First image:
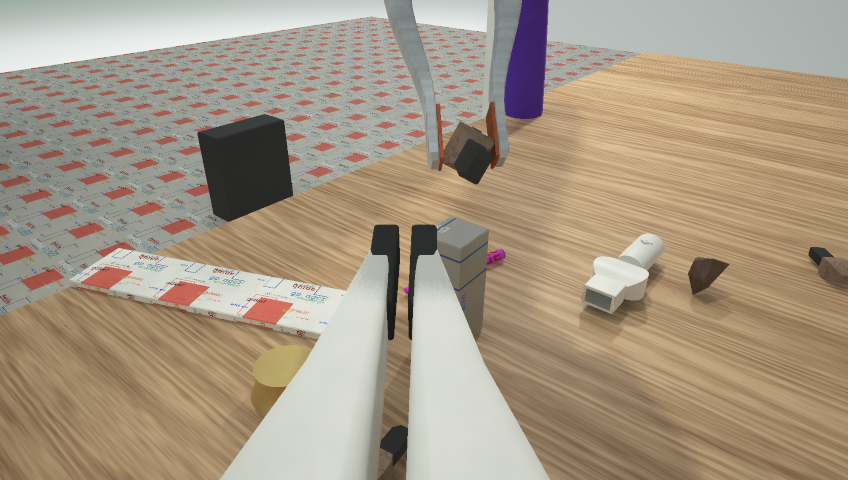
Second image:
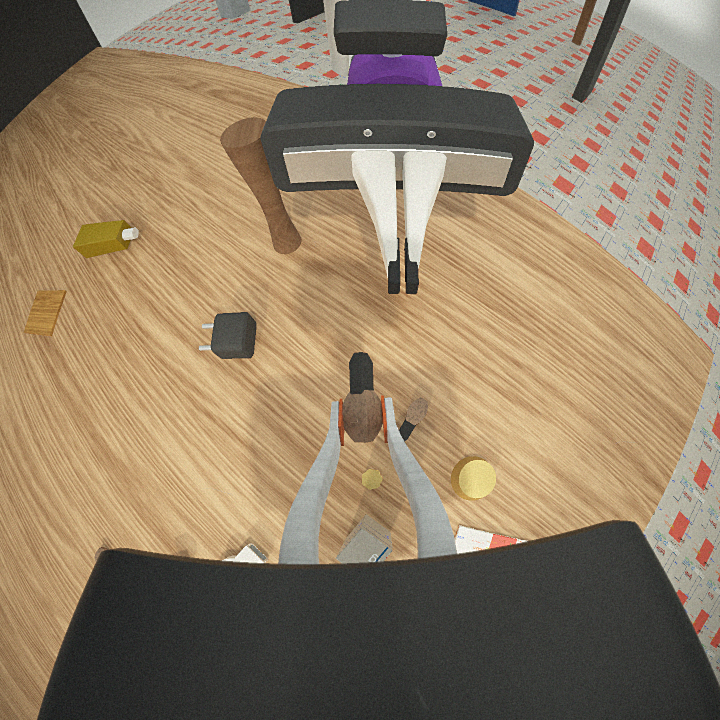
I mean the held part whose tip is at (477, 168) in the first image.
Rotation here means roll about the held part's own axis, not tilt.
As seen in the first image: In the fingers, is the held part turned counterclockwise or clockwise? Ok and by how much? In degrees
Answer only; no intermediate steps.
30 degrees clockwise

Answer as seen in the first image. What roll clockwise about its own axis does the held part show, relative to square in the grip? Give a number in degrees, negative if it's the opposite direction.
+30

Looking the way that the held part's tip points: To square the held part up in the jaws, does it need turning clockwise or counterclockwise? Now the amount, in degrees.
30 degrees clockwise
